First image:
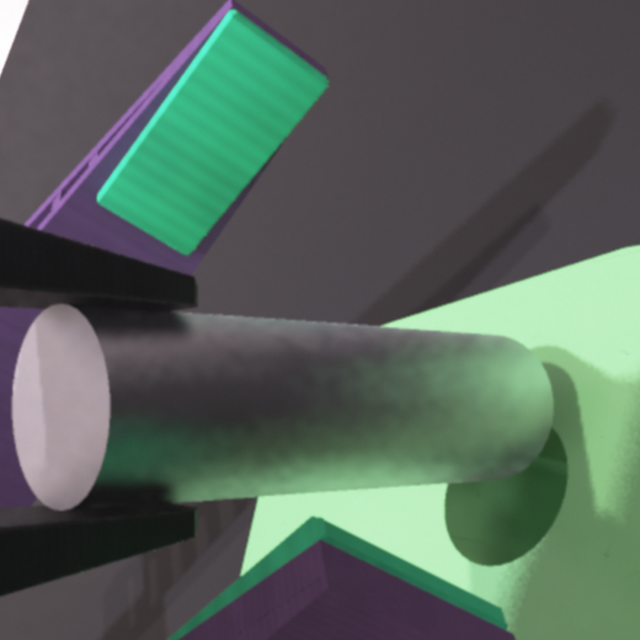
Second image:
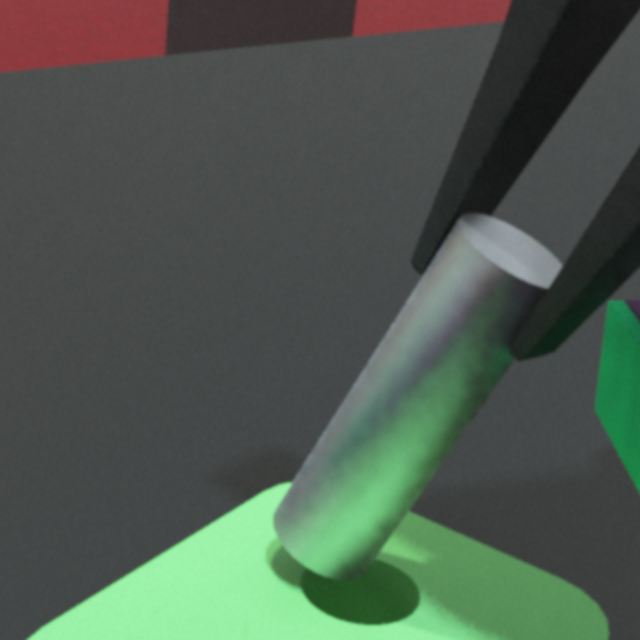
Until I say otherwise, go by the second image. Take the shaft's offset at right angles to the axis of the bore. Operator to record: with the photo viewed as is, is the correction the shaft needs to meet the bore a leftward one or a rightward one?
Rightward
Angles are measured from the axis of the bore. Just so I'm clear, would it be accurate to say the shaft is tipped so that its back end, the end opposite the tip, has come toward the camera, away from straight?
Yes
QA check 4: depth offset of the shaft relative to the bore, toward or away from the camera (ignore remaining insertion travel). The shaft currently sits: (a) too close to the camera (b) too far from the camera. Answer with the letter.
b
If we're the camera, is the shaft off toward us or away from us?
away from us
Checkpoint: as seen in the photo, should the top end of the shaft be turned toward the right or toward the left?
left
